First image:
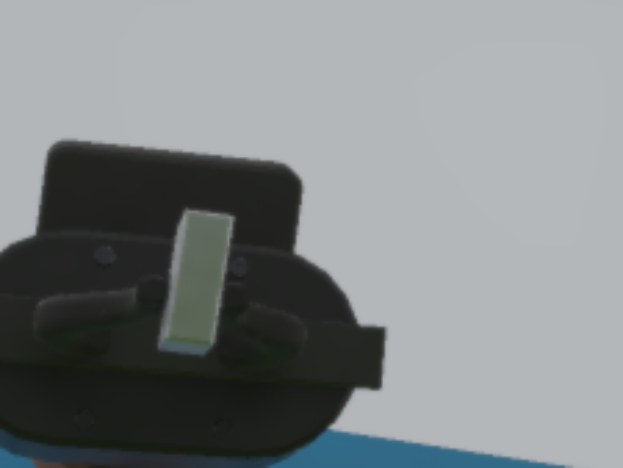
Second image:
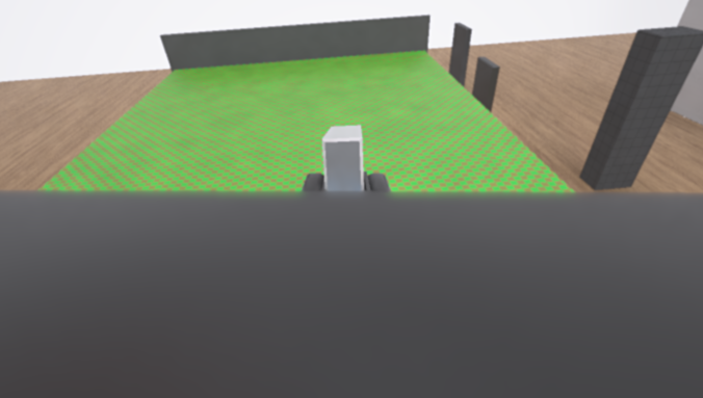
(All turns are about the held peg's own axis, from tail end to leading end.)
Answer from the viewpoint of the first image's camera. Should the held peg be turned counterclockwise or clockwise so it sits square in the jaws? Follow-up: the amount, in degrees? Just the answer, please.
3° counterclockwise

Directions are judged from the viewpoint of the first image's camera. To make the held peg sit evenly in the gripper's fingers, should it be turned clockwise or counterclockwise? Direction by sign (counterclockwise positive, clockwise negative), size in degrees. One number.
3

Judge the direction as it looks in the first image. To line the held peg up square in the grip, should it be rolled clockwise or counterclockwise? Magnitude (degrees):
3° counterclockwise

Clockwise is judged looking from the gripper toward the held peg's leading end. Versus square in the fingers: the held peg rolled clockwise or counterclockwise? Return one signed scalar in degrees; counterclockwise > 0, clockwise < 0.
3
